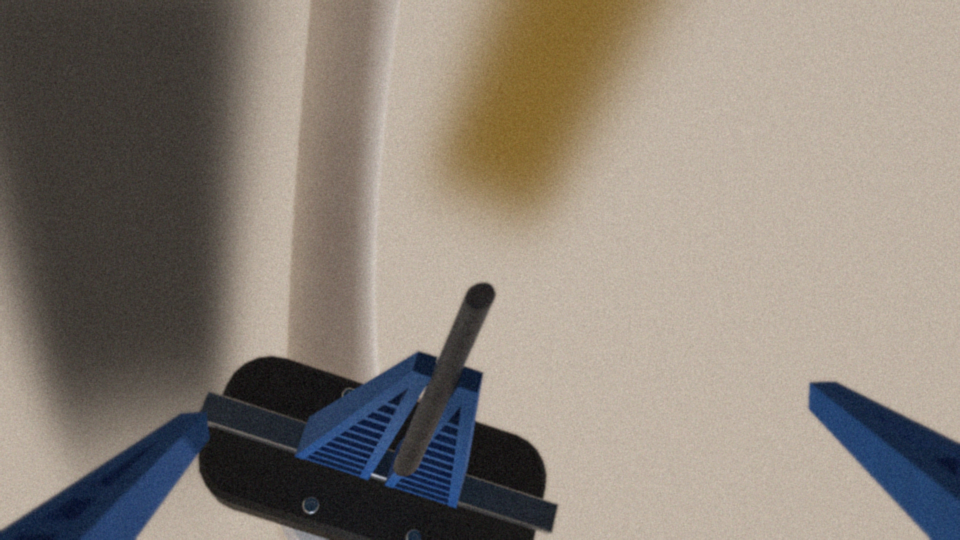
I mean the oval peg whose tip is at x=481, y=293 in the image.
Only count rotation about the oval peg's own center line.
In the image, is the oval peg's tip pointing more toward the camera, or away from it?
toward
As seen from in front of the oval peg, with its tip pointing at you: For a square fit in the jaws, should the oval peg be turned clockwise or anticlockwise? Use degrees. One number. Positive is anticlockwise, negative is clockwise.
18.3
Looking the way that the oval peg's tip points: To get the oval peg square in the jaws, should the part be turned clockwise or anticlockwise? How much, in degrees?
18.3° clockwise
